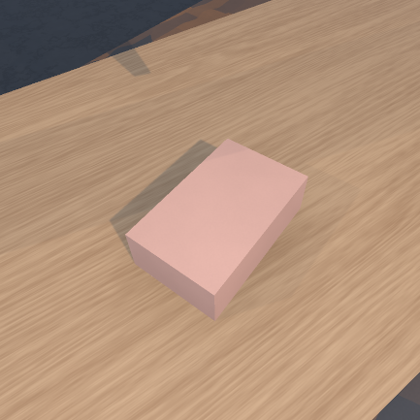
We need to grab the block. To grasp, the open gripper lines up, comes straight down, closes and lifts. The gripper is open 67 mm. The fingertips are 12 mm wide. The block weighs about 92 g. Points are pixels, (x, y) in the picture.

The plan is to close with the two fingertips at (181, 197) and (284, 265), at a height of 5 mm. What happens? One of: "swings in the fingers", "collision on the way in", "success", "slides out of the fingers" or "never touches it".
success
